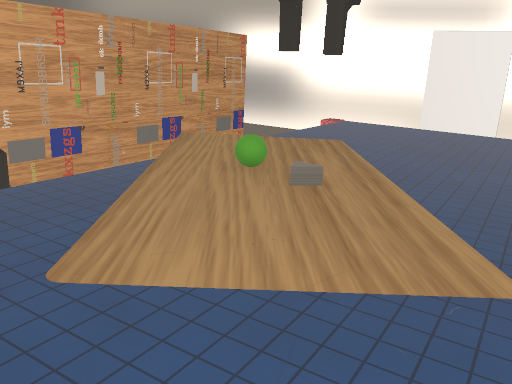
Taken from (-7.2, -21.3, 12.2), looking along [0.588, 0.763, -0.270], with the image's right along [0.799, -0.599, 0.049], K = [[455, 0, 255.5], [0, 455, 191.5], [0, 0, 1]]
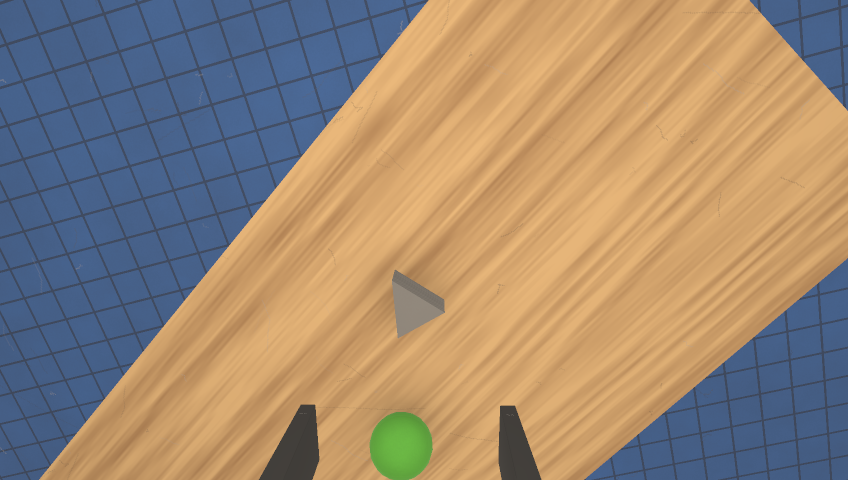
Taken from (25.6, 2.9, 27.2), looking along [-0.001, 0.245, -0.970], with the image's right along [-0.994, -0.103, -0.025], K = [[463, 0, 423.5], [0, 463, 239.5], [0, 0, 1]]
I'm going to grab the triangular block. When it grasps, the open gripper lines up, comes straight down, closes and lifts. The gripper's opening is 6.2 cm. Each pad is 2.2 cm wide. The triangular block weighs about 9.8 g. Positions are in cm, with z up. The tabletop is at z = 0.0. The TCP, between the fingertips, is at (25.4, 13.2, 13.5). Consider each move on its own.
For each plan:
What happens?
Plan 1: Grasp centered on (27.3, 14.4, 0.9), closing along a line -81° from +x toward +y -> It's held firmly, and lifts cleanly.
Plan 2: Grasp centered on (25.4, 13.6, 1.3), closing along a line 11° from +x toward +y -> It's held firmly, and lifts cleanly.
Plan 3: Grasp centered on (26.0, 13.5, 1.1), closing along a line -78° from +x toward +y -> It's held firmly, and lifts cleanly.
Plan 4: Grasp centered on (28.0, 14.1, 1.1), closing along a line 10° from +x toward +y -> A finger hits the triangular block on the way in.
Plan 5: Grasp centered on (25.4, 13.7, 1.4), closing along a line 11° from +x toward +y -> It's held firmly, and lifts cleanly.
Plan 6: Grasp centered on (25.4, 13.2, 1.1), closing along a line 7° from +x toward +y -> It's held firmly, and lifts cleanly.
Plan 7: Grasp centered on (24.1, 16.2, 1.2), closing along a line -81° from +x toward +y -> A finger hits the triangular block on the way in.
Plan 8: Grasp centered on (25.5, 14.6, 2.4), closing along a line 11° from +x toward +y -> The fingers miss it, and close on air.
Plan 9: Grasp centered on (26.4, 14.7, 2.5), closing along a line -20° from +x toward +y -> The fingers miss it, and close on air.
